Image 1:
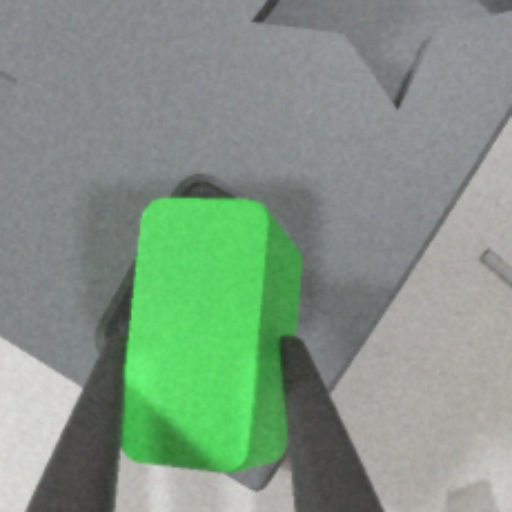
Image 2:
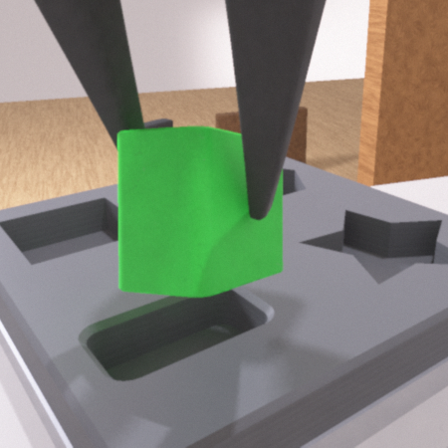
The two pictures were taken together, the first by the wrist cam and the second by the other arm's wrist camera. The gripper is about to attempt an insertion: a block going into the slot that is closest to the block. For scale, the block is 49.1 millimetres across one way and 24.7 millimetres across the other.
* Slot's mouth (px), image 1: (188, 290)
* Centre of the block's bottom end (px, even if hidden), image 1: (240, 349)
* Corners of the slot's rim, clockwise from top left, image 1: (193, 173), (289, 231), (184, 401), (94, 346)
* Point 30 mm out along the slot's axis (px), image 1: (165, 316)
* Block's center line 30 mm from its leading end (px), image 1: (203, 335)
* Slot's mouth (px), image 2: (179, 323)
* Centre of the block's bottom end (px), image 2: (209, 279)
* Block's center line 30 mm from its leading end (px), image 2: (208, 164)
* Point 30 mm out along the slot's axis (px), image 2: (173, 232)
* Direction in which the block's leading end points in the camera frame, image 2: [0.00, 1.00, 0.02]
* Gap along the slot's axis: 23 mm
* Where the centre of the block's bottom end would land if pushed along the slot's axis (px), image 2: (212, 351)
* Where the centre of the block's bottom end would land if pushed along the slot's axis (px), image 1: (249, 326)
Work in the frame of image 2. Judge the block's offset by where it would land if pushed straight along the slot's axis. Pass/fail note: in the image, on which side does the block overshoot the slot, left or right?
Right
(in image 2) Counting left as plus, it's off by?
-9 mm
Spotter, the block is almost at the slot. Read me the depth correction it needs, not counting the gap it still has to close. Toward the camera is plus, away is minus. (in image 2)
-15 mm
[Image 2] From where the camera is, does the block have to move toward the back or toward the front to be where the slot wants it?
back
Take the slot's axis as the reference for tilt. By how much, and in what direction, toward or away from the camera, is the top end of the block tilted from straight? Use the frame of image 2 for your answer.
21° away from the camera
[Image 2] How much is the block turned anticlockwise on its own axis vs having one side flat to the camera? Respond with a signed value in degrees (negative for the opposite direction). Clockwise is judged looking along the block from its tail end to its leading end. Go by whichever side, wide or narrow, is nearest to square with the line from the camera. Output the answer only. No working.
-29
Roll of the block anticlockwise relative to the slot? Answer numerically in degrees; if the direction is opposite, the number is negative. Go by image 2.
29
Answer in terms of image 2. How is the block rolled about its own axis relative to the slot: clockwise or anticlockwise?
Anticlockwise
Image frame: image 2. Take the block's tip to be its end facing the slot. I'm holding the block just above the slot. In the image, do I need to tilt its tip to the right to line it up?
Yes
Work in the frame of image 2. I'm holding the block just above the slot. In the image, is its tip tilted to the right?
No
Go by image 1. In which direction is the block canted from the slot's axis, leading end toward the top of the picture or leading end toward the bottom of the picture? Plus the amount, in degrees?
Down, 19 deg
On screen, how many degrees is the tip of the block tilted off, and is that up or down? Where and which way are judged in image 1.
19°, down
